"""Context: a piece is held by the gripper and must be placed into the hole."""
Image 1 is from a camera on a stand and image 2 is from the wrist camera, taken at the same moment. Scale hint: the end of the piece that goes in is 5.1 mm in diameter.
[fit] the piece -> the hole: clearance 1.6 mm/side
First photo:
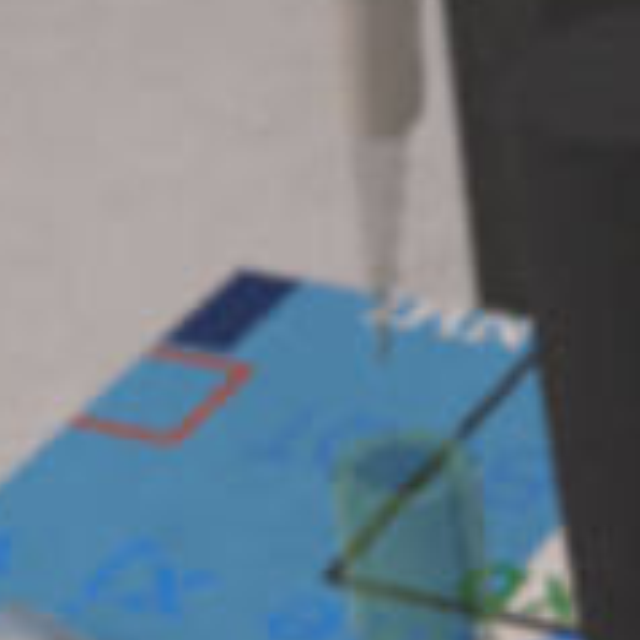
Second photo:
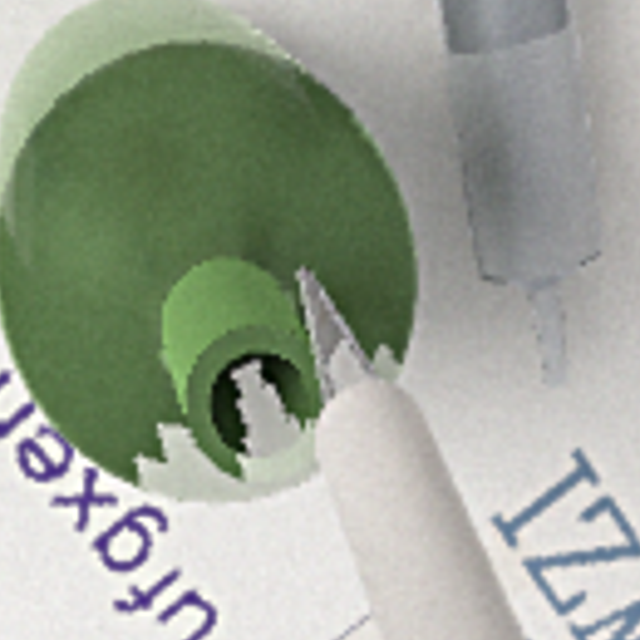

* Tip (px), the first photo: (383, 362)
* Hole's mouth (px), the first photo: (403, 467)
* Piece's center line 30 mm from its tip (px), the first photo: (377, 76)
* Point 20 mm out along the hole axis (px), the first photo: (375, 263)
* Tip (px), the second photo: (304, 274)
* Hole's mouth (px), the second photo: (260, 405)
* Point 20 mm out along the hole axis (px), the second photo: (291, 478)
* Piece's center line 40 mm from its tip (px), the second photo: (410, 536)
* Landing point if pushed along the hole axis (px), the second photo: (297, 264)
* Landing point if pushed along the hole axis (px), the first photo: (389, 402)

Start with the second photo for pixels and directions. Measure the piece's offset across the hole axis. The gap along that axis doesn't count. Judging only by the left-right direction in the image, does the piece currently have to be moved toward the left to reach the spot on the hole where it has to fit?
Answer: Yes

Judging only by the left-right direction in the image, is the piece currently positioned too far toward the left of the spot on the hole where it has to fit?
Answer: No

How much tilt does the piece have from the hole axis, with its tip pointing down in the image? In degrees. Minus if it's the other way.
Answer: -11

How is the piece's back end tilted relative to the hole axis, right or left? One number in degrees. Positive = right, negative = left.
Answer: 1

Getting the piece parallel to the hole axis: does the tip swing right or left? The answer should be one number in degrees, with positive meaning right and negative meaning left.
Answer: 1

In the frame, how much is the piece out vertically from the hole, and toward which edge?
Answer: 10.6 mm, toward the top edge

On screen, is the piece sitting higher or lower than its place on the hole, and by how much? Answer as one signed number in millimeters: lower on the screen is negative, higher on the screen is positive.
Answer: +10.6 mm
